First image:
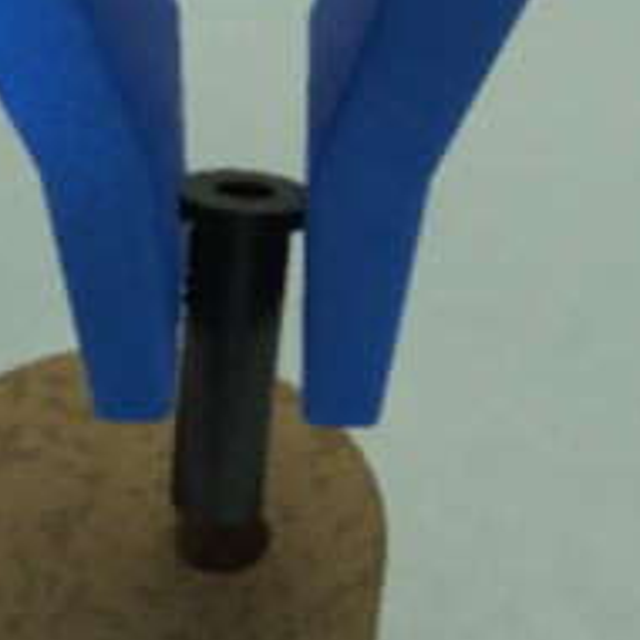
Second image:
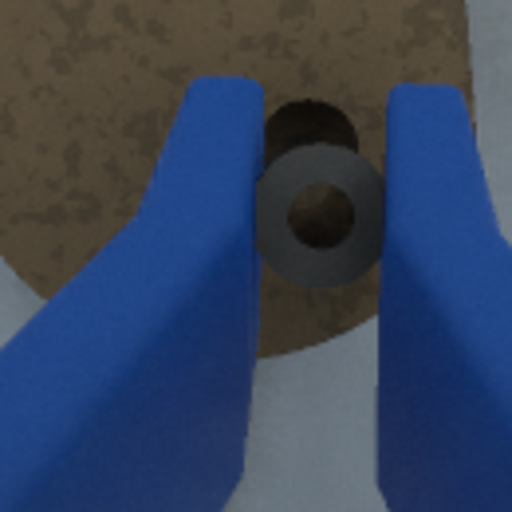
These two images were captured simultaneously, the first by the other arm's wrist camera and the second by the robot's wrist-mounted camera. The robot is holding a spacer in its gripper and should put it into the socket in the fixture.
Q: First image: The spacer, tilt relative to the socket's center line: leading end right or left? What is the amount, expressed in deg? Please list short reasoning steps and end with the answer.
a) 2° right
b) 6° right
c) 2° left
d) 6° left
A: Leading end at (216, 501)
20 mm back along its center line: (235, 285)
If it were straight, that would be at (211, 333)
The difference has a component of 25.7 px right
At about 12.78 px/mm, that's 25.7 / 12.78 = 2.0 mm
Its back end leans asin(2.0 / 20) = 6° that way, so its leading end points left
=> d
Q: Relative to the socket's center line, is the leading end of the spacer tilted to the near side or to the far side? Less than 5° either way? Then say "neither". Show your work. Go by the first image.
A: If it were straight, the spacer would be seen about 40° from end-on
It's seen about 60° from end-on
Its back end leans 60 - 40 = 20° to the far side, so its leading end points to the near side
=> Near side
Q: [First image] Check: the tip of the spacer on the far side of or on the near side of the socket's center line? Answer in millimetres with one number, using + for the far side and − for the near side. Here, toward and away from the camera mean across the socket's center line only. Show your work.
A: The first image: leading end at (216, 501), socket at (221, 535)
The second image: leading end at (302, 179), socket at (308, 144)
Let g be the gap along the axis, d the offset away from the first image's camera, and s the offset to the right in the first image
s ≈ -0.4 mm
In the first image it looks 3.0 mm out along the axis: 0.62 g + 0.78 d = 3.0
In the second image it looks 3.2 mm out along the axis: 0.43 g - 0.9 d - 0.1 s = 3.2
Solving: g = 5.8 mm, d = -0.7 mm
=> -0.7
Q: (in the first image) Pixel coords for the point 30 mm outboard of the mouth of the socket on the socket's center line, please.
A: (215, 285)
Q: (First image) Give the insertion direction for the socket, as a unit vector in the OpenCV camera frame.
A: [0.02, 0.60, 0.80]
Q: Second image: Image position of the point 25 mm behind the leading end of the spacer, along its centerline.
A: (318, 211)
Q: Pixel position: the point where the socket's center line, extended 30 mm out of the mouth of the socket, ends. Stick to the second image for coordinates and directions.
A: (295, 308)
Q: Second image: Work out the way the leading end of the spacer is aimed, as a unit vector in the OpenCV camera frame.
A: [-0.01, -0.06, 1.00]
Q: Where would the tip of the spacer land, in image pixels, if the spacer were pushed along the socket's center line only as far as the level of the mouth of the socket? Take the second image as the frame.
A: (304, 151)
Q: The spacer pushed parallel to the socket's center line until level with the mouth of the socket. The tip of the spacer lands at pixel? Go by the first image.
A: (217, 542)
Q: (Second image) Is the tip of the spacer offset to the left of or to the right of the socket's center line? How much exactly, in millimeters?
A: Left, 0.3 mm
